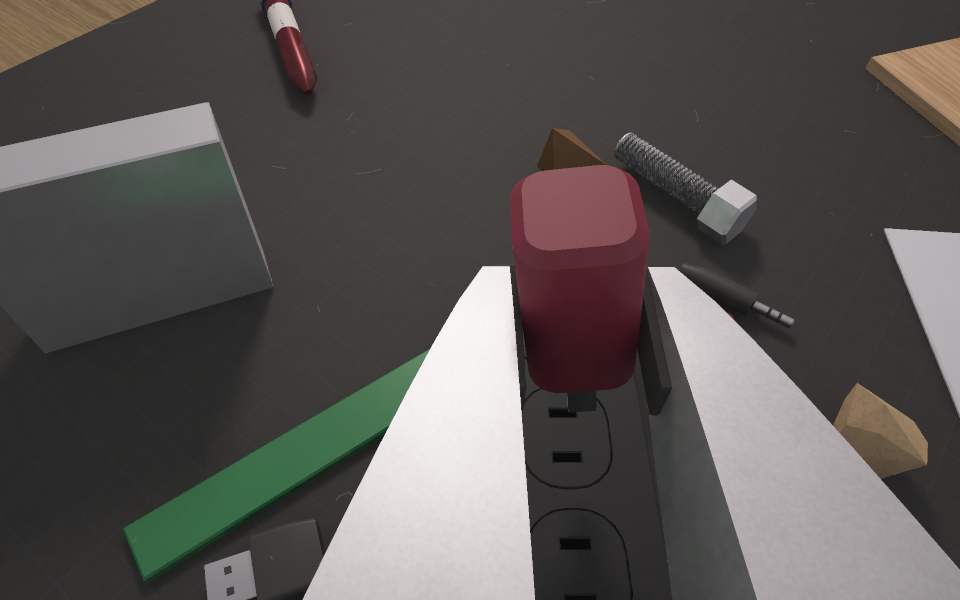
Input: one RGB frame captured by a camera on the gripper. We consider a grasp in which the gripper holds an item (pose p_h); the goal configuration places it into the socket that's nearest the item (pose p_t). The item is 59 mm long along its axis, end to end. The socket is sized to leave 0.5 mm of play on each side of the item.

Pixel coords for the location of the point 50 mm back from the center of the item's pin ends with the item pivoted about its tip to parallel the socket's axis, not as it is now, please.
(618, 242)

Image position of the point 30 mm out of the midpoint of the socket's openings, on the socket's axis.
(581, 375)

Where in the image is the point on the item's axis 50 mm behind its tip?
(577, 241)

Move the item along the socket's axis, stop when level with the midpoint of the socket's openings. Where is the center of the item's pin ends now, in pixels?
(566, 431)

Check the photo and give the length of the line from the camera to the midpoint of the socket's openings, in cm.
17.9 cm

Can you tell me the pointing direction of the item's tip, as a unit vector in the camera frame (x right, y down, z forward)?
[0.12, 0.61, 0.78]

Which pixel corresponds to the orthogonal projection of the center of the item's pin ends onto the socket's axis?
(577, 388)

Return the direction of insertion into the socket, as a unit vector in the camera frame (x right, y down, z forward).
[-0.02, 0.61, 0.80]

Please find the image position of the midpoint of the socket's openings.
(565, 434)

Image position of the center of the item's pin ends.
(579, 385)

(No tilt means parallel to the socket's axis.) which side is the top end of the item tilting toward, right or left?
left

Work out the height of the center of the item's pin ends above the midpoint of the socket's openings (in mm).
24 mm

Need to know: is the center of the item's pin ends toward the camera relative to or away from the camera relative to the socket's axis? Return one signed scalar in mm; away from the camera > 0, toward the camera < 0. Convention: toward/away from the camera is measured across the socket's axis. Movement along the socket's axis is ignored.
1
